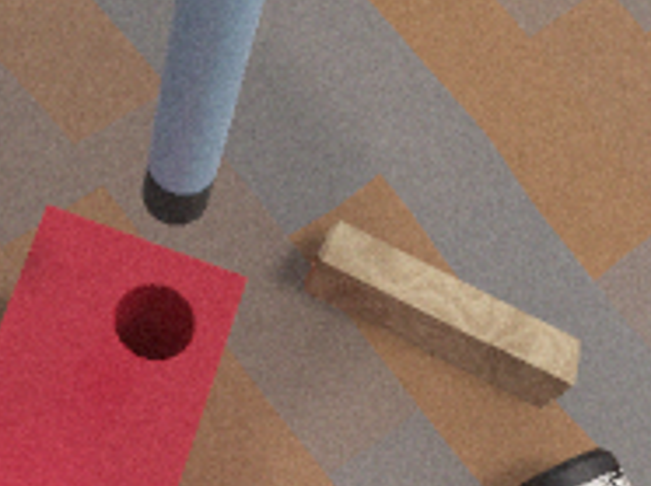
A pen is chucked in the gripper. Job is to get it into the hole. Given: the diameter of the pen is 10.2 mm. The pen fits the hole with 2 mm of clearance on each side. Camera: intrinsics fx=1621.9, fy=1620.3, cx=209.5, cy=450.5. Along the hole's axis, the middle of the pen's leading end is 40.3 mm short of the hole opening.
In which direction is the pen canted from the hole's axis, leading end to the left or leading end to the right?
right

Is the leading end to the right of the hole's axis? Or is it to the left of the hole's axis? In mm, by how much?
left, 4.1 mm

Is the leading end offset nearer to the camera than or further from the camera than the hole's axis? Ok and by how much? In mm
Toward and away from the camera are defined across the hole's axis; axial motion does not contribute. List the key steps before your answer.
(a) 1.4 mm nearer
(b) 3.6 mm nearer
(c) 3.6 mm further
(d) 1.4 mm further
Leading end at (175, 196), hole at (154, 321)
Gap along the axis ≈ 40.3 mm
Pushed straight in, it lands at (139, 294)
Its miss has a component of 19.2 px further from the camera
Scale that way ≈ 5.28 px/mm
Offset = 19.2 / 5.28 = 3.6 mm
So: c

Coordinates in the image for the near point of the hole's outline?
(141, 356)

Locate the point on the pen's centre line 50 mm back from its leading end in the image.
(211, 34)

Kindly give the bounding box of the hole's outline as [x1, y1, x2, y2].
[114, 283, 194, 359]

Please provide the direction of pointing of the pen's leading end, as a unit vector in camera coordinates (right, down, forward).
[-0.11, 0.24, 0.96]

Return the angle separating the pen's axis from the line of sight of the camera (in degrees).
24 degrees

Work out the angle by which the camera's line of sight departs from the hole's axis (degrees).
22 degrees

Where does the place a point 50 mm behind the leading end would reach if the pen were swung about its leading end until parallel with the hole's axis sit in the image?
(238, 22)
